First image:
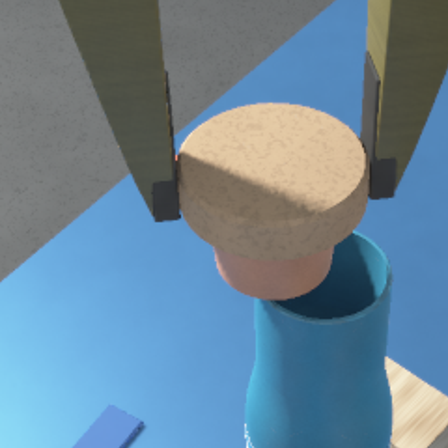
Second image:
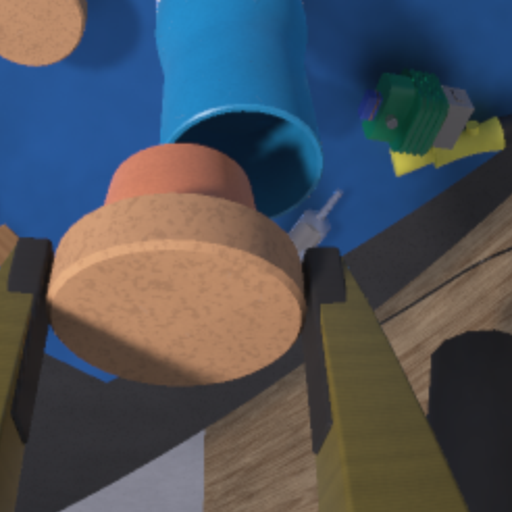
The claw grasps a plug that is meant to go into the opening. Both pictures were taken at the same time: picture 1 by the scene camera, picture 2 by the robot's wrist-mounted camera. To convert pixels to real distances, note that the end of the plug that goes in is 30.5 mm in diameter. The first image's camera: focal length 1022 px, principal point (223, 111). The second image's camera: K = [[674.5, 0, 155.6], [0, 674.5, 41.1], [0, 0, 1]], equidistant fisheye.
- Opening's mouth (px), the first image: (322, 270)
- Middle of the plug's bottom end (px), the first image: (273, 257)
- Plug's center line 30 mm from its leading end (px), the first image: (272, 160)
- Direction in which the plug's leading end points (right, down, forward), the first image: [0.04, 0.80, 0.60]
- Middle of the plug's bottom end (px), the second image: (180, 196)
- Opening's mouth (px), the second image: (241, 171)
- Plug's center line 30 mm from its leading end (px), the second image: (175, 324)
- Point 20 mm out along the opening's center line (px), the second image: (246, 246)
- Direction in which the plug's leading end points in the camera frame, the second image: [0.05, -0.54, 0.84]
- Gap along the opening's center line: 0.007 m
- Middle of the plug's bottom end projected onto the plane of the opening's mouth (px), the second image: (181, 171)
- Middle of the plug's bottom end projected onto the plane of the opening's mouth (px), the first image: (273, 277)
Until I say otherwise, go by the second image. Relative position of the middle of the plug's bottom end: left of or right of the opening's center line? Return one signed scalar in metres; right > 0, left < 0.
-0.012
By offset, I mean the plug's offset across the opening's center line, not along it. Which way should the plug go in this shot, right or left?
It should go right.
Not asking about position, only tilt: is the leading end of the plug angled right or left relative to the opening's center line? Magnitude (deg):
0°
